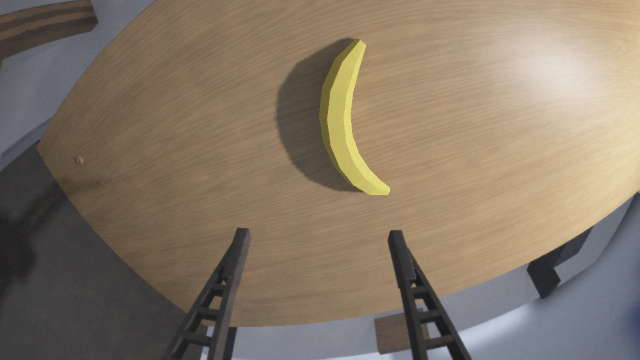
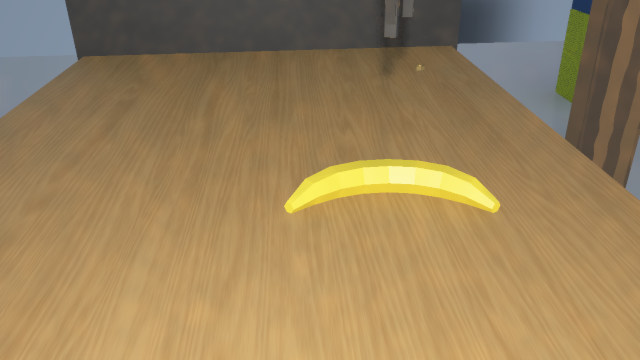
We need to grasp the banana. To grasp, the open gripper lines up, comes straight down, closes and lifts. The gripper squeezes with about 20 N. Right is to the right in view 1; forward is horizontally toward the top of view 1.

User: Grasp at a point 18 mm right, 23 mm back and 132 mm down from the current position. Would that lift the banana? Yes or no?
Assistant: No
